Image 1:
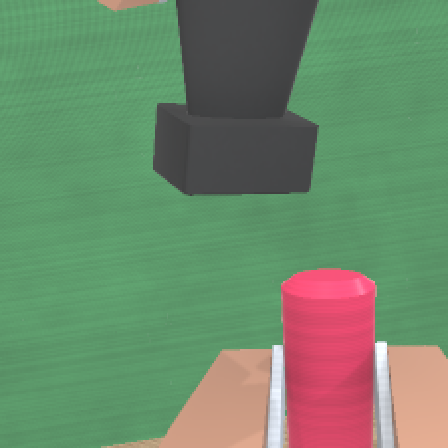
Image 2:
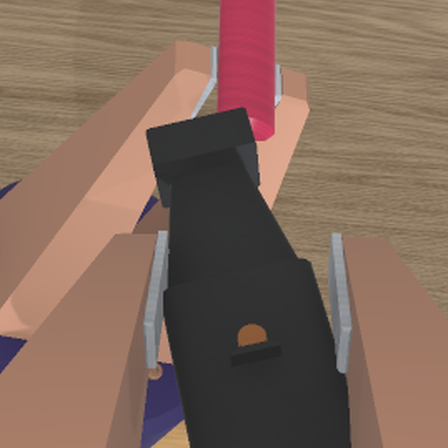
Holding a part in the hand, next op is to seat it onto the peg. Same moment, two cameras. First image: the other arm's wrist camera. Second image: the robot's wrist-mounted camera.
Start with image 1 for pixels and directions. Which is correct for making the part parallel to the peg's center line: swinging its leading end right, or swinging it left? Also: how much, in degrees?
Right, 9°
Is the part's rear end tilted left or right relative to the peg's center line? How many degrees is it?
Right, 9°
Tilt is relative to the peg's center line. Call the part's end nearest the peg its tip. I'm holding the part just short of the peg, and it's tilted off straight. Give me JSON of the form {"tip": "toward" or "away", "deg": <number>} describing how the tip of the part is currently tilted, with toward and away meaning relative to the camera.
{"tip": "toward", "deg": 12}
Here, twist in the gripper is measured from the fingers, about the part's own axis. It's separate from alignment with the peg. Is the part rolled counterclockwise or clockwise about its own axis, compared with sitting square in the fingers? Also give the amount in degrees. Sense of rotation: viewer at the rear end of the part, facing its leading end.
Counterclockwise, 5°
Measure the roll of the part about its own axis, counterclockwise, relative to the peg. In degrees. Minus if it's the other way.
+29
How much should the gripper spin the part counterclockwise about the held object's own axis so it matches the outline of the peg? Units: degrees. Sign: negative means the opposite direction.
-29
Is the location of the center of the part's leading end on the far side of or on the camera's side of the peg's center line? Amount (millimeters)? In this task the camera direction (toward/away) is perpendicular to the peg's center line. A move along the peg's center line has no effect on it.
Far side, 8 mm
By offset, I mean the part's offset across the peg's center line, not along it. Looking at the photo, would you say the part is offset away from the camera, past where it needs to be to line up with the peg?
Yes
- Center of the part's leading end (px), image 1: [230, 182]
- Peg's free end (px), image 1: [327, 275]
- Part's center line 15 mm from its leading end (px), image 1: [243, 55]
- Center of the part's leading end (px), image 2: [198, 140]
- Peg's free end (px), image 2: [245, 134]
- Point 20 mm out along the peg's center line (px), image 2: [244, 230]
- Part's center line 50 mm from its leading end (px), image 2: [264, 399]
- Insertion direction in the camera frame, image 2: [0.04, -0.93, 0.37]
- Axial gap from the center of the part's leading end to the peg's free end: 9 mm
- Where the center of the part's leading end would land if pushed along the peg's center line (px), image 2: [200, 95]
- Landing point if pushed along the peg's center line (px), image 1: [235, 247]
